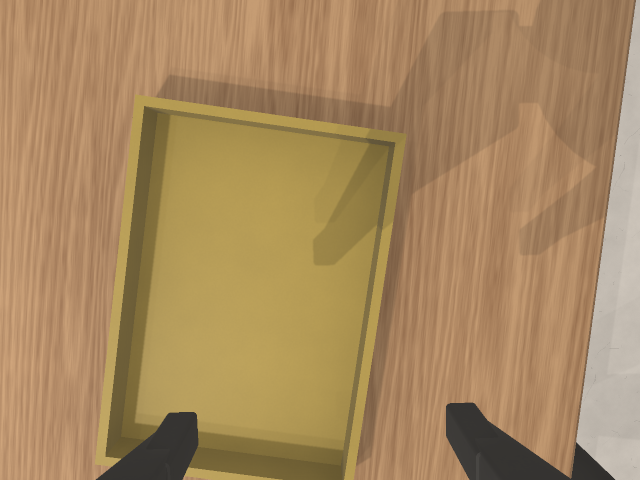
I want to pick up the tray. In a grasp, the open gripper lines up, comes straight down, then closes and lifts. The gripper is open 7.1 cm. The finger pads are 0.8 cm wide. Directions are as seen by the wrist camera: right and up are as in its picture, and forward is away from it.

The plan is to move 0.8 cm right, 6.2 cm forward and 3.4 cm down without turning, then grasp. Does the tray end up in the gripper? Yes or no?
No

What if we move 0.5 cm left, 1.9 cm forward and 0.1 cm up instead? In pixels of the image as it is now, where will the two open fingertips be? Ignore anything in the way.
(194, 403) and (414, 396)

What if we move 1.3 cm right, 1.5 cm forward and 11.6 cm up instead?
(249, 42) and (475, 35)

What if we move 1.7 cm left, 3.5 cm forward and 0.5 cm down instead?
(172, 408) and (374, 402)

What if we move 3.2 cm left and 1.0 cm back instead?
(68, 442) and (333, 433)

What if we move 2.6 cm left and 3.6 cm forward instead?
(149, 393) and (349, 386)

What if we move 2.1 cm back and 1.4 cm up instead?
(178, 404) and (465, 394)

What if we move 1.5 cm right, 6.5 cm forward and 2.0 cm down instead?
(271, 422) and (445, 416)
